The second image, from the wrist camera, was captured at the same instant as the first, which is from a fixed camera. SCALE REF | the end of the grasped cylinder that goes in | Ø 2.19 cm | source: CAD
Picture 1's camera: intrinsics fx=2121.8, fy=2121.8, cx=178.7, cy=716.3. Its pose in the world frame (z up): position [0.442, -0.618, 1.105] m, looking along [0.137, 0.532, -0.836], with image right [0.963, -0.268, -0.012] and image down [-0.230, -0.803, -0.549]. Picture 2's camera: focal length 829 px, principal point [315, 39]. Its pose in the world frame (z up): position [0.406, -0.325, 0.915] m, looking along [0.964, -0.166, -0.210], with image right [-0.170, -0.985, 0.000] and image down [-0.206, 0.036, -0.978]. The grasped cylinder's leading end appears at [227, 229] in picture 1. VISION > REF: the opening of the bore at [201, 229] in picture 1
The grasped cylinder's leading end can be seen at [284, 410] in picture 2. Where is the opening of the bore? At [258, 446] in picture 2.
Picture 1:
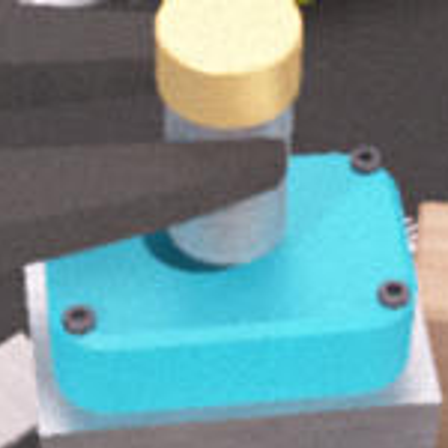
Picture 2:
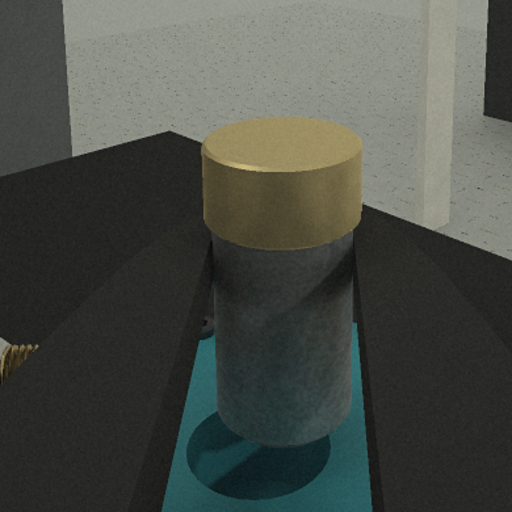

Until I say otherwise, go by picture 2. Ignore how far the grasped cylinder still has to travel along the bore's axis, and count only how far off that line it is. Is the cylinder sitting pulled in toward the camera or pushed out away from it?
Pushed out away from the camera, 4.0 mm.
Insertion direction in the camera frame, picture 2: [0.00, 0.98, 0.21]
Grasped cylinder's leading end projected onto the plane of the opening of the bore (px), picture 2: [284, 428]
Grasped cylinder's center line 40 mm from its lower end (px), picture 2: [282, 179]
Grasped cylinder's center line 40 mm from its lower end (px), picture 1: [228, 53]
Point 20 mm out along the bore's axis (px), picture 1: [201, 146]
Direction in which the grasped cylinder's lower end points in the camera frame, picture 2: [0.00, 0.98, 0.21]
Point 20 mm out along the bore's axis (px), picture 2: [257, 332]
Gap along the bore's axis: 3.3 mm
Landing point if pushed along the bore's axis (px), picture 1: [226, 242]
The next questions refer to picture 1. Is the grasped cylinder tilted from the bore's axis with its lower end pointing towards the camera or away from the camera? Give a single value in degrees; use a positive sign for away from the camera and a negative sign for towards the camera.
0
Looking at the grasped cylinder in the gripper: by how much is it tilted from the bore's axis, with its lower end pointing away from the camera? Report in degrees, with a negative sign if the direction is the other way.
0
